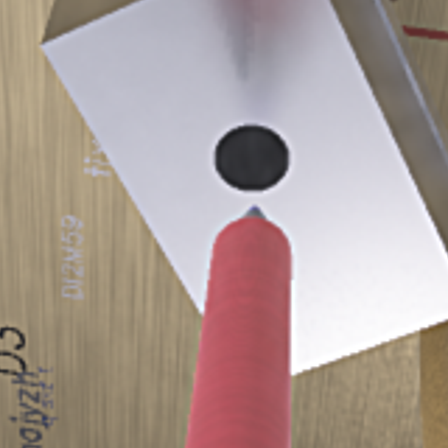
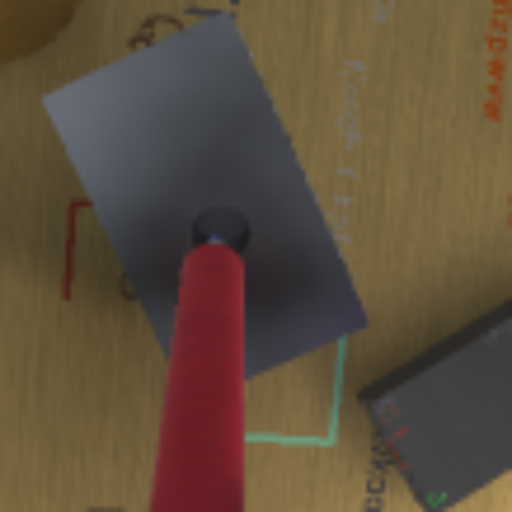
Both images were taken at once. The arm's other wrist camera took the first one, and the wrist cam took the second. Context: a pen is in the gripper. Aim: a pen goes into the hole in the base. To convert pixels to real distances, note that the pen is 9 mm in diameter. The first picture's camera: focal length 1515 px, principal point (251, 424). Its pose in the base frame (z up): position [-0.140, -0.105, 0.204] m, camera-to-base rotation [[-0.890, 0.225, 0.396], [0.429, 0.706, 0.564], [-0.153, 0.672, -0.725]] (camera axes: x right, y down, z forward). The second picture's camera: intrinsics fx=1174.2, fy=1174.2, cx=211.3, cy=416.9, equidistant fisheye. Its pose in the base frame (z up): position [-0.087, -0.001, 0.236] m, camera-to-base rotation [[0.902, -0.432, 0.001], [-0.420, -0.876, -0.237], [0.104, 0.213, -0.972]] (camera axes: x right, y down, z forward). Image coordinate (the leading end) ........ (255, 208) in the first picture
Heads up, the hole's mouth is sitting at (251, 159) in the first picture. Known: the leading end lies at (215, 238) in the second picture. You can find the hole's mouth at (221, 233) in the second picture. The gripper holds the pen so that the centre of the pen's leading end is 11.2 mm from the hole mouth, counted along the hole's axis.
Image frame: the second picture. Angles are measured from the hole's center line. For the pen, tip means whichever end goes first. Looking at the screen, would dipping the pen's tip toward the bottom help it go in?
Yes
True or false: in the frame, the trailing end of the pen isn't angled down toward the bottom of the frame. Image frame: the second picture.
False
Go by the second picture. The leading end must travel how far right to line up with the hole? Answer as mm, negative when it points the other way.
0.7
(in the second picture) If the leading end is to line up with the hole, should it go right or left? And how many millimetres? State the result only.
0.7 mm right
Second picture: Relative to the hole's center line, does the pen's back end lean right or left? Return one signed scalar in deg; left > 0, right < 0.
0.2
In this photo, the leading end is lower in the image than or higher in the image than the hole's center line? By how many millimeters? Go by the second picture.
0.5 mm higher
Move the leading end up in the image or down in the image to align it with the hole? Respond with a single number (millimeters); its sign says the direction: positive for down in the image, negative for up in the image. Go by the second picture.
0.5
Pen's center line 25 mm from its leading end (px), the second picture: (211, 297)
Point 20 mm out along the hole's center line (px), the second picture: (219, 249)
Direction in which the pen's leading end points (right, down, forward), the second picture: [0.03, -0.46, 0.89]
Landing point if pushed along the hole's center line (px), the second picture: (216, 230)
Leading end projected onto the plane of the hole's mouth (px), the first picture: (257, 162)
